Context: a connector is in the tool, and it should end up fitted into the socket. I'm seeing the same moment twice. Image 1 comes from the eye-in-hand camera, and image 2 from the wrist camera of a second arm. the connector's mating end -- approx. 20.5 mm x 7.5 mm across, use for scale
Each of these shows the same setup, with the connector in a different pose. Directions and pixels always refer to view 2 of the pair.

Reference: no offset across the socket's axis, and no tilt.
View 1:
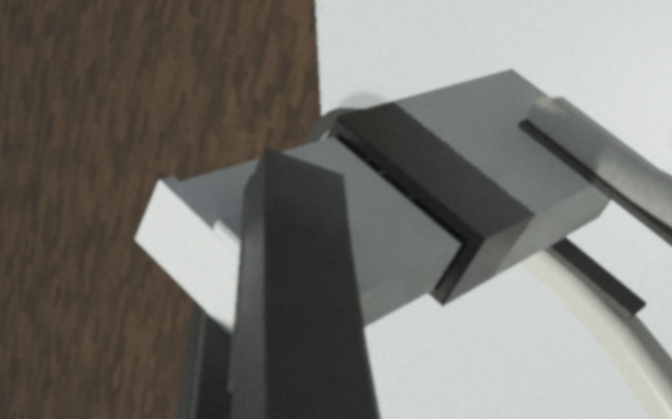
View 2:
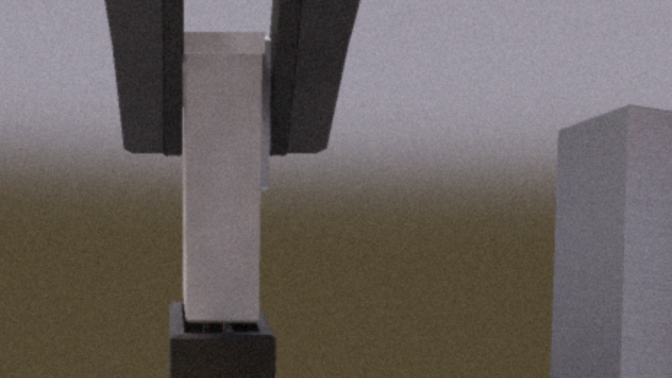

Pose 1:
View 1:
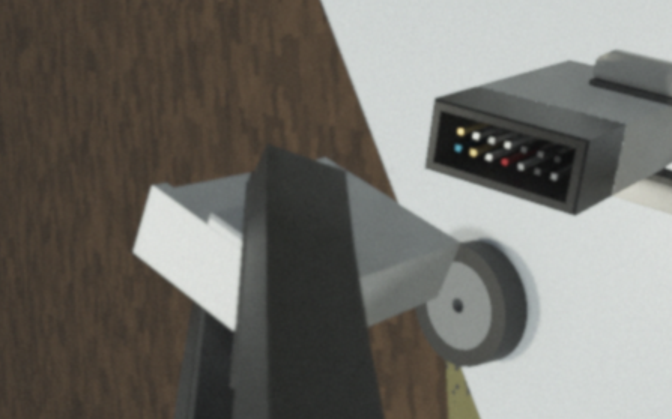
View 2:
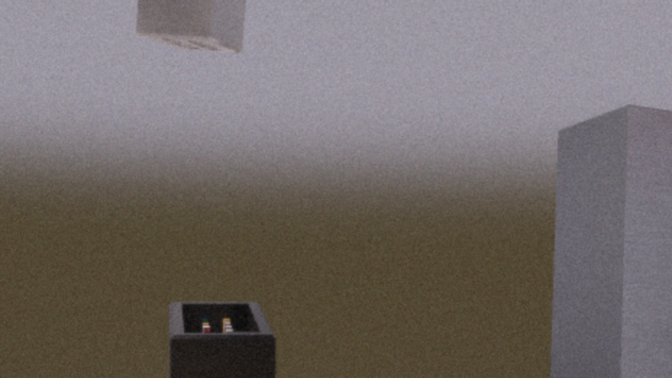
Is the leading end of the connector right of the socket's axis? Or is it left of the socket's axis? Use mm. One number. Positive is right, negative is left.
-2.9

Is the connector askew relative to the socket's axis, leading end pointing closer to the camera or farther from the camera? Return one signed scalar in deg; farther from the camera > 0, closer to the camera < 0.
-1

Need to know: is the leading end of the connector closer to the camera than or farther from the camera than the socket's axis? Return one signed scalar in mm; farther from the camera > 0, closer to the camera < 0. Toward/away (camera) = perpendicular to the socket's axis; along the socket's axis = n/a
-0.2

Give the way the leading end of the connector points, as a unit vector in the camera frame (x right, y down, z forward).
[-0.07, 0.98, 0.20]

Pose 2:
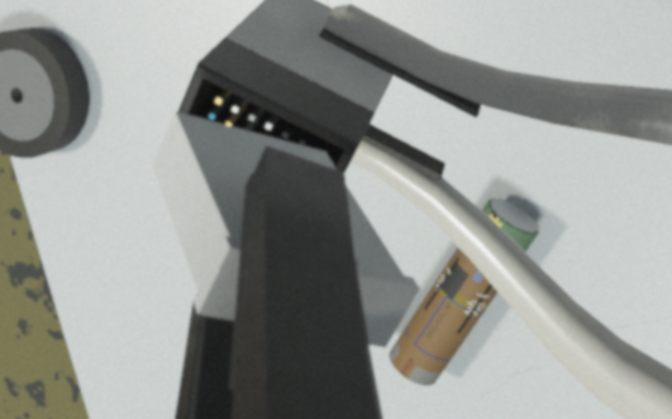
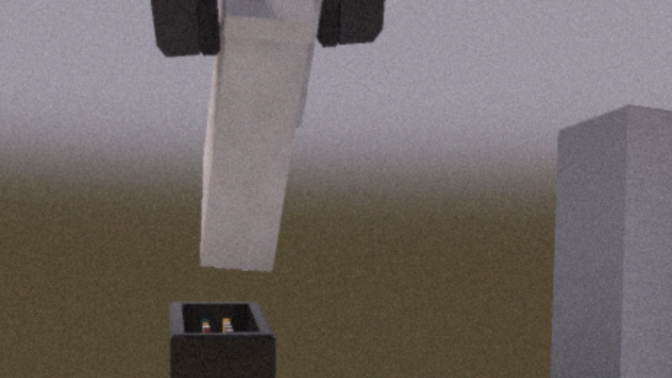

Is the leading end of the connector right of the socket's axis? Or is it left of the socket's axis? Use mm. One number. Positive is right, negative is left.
1.9

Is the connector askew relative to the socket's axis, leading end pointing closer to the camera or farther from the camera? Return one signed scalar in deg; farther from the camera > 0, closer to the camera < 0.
31

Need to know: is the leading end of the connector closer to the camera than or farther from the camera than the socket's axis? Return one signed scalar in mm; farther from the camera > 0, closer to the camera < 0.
0.6

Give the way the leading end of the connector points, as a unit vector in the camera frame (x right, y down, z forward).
[-0.08, 0.73, 0.68]

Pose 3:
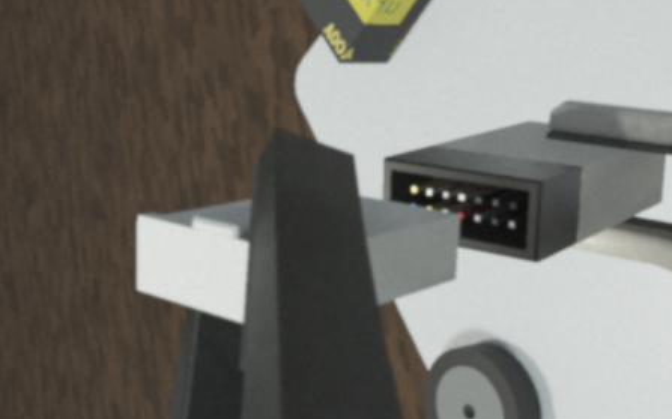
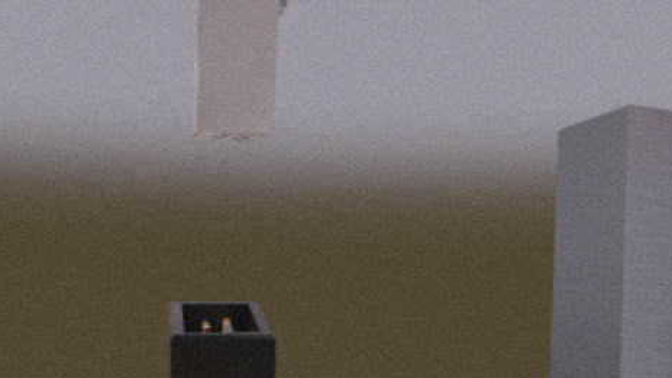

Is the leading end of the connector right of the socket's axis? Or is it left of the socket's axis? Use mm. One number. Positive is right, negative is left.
1.1

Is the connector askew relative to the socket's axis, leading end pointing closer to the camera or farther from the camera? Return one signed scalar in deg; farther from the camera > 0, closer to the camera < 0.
-3

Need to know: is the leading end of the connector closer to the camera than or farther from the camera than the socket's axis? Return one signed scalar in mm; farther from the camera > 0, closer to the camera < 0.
-1.5

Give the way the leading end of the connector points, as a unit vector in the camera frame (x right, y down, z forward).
[-0.04, 0.99, 0.16]

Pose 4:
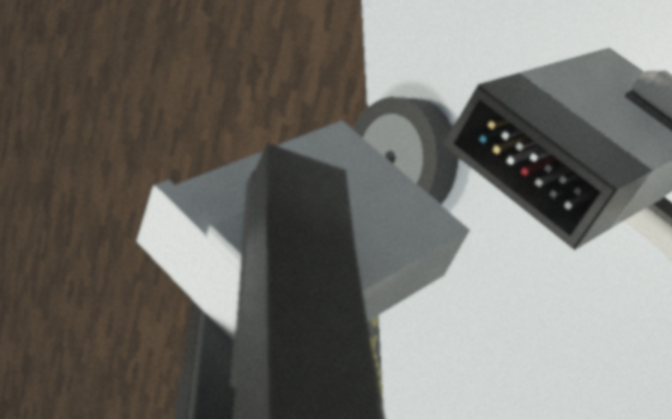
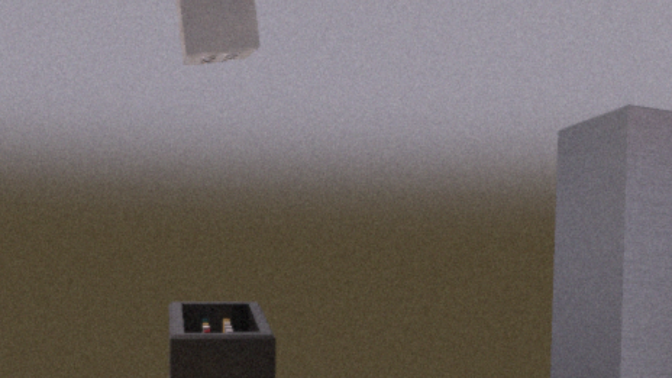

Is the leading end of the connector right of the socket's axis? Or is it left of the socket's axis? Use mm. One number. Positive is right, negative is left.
0.0

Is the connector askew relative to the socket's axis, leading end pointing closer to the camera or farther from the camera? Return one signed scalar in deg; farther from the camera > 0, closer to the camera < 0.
-1

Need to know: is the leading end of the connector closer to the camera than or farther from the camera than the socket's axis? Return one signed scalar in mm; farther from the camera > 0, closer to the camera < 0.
3.2

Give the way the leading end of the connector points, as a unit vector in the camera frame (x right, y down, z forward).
[0.12, 0.97, 0.19]

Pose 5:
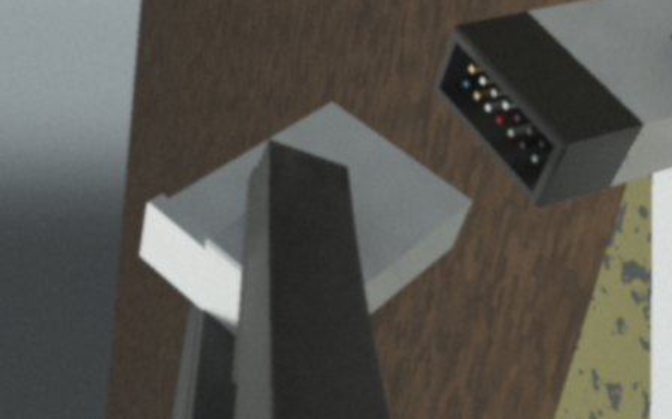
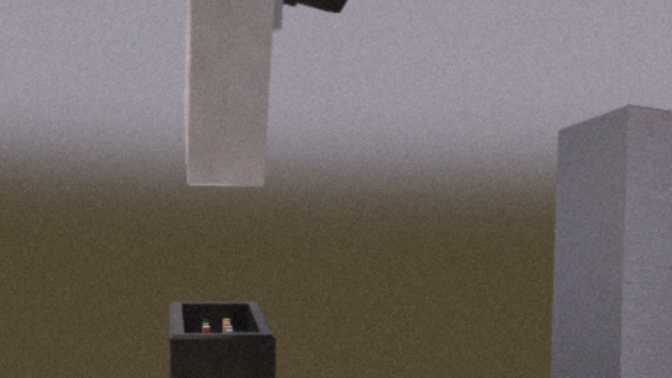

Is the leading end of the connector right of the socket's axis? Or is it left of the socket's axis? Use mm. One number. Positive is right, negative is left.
0.3

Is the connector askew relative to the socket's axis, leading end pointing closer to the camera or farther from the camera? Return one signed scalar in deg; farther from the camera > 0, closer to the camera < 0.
20

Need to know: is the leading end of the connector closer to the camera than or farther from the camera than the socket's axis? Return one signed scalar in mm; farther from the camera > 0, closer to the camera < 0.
-4.9

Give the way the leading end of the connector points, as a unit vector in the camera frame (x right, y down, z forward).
[-0.02, 0.85, 0.53]
